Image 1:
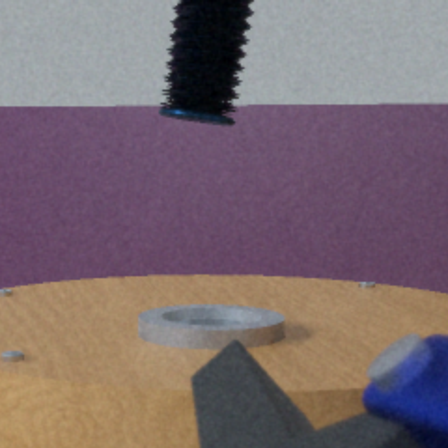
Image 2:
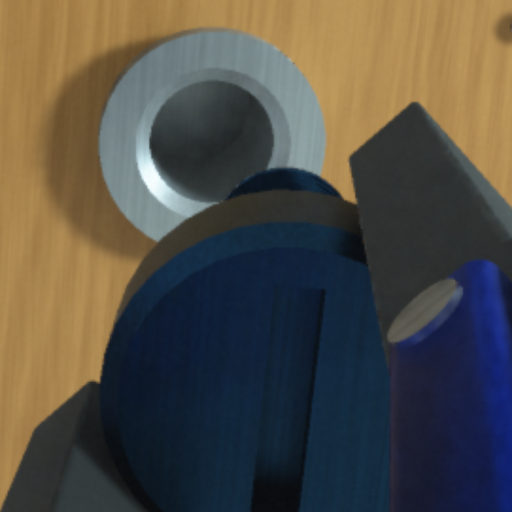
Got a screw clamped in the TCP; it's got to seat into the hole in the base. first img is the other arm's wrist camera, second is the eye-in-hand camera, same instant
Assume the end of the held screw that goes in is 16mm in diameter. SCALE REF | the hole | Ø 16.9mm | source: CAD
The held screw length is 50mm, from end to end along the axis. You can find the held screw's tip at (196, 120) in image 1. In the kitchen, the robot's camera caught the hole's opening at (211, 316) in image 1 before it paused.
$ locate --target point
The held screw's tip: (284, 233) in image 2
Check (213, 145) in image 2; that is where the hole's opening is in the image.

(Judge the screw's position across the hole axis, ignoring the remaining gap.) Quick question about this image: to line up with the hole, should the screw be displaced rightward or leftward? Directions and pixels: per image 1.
It should be displaced rightward.

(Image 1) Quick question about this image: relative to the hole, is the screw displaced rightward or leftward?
It's displaced leftward.

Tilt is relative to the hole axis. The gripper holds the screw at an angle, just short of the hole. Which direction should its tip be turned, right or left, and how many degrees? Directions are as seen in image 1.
Right, 8 degrees

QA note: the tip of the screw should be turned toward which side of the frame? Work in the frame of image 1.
Right

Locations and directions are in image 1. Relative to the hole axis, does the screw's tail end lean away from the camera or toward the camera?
Away

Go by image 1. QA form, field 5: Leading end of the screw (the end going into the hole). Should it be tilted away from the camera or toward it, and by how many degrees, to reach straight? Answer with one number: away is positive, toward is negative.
3°
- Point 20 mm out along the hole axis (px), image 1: (213, 218)
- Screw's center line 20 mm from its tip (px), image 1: (212, 13)
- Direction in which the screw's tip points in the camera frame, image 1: [-0.14, 0.96, 0.26]
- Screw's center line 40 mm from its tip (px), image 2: (285, 365)
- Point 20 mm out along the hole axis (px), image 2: (231, 182)
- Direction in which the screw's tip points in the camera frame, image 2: [0.02, -0.31, 0.95]
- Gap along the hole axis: 39.0 mm
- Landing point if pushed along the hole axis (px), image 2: (239, 152)
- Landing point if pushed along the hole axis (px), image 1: (193, 316)

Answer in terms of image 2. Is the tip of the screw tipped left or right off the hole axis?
Right

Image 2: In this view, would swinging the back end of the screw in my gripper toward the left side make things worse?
Yes
